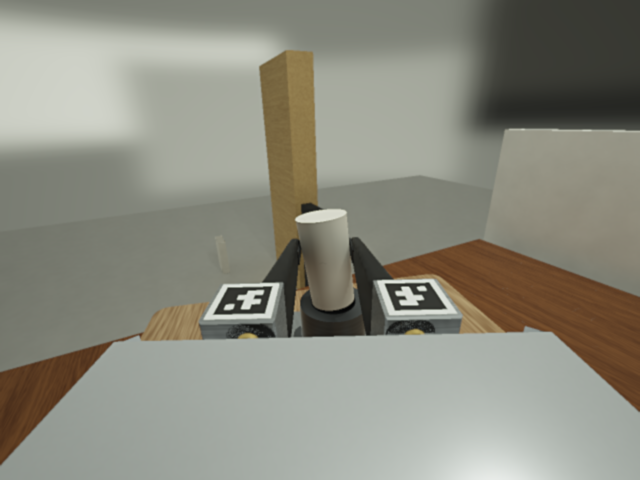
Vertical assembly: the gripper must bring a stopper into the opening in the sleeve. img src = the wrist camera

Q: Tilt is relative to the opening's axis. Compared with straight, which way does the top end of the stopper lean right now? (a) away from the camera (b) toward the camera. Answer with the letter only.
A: a

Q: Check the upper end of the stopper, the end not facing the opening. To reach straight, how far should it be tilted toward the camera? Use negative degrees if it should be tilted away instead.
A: 5°

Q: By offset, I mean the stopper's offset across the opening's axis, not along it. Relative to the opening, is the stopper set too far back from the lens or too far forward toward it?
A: Too far forward toward the lens, 3 mm.

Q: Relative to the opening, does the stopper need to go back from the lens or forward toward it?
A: Back from the lens, 3 mm.

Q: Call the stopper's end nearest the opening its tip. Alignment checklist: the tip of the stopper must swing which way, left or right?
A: left
